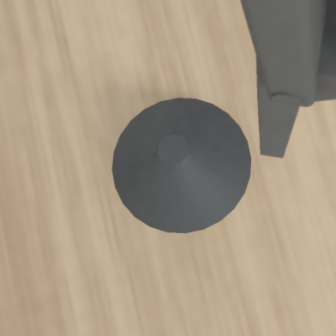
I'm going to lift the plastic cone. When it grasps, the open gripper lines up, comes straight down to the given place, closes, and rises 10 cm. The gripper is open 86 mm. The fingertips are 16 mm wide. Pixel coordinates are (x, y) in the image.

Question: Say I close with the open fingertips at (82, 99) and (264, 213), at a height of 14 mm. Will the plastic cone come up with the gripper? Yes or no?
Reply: No
